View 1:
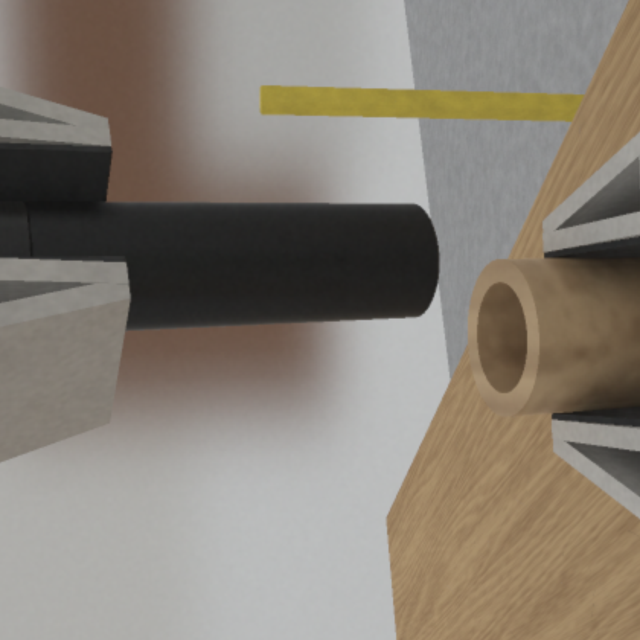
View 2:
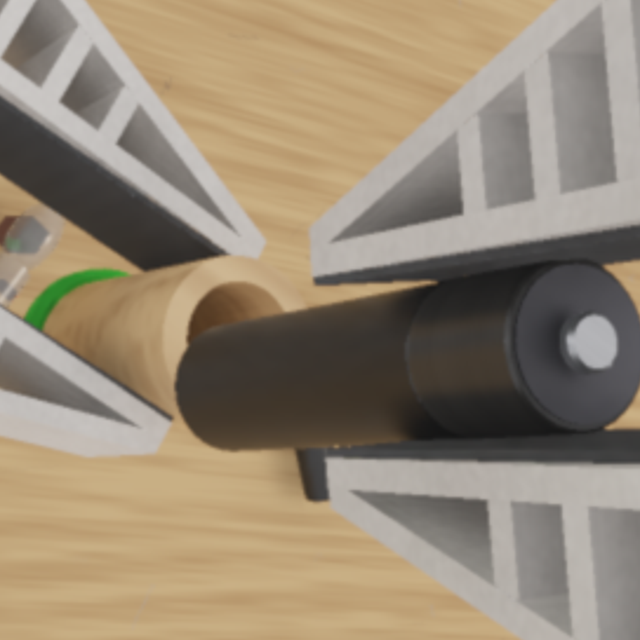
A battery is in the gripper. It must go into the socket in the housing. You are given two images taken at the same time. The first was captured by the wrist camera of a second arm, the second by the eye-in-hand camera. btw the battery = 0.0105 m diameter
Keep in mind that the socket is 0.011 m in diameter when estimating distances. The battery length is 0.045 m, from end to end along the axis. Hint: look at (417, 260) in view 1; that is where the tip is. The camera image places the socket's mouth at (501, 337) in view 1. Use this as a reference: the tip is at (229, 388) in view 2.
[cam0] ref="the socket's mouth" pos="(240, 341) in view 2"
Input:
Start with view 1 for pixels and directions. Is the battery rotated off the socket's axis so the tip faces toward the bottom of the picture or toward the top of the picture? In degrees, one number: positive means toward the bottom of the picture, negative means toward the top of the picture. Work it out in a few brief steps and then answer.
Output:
Tip at (417, 260)
20 mm back along its center line: (200, 264)
If it were straight, that would be at (198, 262)
The difference has a component of 2.9 px toward the bottom of the picture
At about 11.87 px/mm, that's 2.9 / 11.87 = 0.2 mm
Its back end leans asin(0.2 / 20) = 1° that way, so its tip points toward the top of the picture
So: -1
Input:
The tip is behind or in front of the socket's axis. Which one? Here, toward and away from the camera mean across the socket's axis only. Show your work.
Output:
View 1: tip at (417, 260), socket at (501, 337)
View 2: tip at (229, 388), socket at (240, 341)
Let g be the gap along the axis, d the offset away from view 1's camera, and s the offset downward in view 1
s ≈ -7.6 mm
In view 1 it looks 7.4 mm out along the axis: 0.89 g + 0.45 d + 0.02 s = 7.4
In view 2 it looks 3.8 mm across the axis (down is positive): 0.64 d - 0.77 s = 3.8
Solving: g = 10.1 mm, d = -3.2 mm
So: in front
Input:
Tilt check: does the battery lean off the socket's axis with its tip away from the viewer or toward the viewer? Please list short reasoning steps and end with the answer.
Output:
Tip at (417, 260)
20 mm back along its center line: (200, 264)
If it were straight, that would be at (198, 262)
The difference has a component of 2.0 px toward the viewer
At about 2.4 px/mm, that's 2.0 / 2.4 = 0.8 mm
Its back end leans asin(0.8 / 20) = 2° that way, so its tip points away from the viewer
So: away
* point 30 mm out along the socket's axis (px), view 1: (194, 350)
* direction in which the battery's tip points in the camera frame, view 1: [0.89, -0.02, 0.45]
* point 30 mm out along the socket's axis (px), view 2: (442, 320)
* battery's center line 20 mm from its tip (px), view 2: (360, 371)
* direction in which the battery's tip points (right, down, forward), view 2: [-0.43, 0.12, 0.90]
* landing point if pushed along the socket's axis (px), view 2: (172, 391)
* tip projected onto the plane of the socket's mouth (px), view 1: (514, 259)
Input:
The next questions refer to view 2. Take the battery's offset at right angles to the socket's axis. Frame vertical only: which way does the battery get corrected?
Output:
Toward the top
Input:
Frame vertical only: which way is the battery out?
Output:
Toward the bottom
